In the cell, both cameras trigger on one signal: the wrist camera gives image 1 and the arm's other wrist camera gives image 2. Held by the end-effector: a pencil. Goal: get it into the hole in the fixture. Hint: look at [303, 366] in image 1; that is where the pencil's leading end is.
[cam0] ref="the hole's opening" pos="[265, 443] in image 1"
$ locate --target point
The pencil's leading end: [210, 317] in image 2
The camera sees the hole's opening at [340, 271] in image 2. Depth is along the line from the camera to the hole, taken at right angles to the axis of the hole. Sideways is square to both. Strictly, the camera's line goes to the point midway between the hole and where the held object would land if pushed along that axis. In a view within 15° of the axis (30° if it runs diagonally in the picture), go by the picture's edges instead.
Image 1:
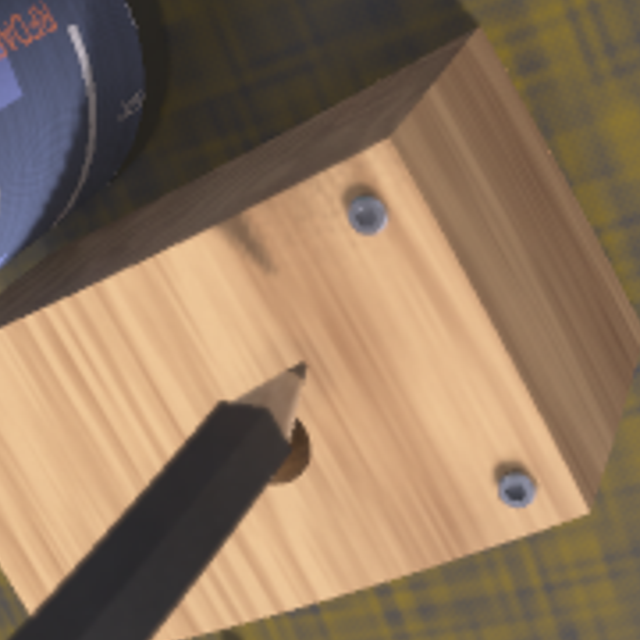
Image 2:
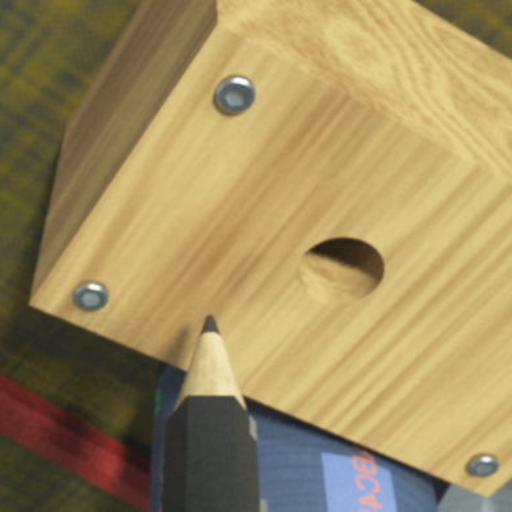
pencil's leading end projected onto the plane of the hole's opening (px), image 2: [209, 276]
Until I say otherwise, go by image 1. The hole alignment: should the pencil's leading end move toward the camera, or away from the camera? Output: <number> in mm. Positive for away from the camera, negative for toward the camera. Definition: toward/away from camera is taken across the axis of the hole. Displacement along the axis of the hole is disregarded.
+15.0
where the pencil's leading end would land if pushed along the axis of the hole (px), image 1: [326, 334]
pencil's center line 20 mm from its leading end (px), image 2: [210, 463]
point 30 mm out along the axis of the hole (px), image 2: [375, 485]
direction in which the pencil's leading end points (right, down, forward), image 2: [-0.01, -0.58, 0.81]
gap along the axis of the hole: 7.0 mm
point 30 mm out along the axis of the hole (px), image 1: [139, 603]
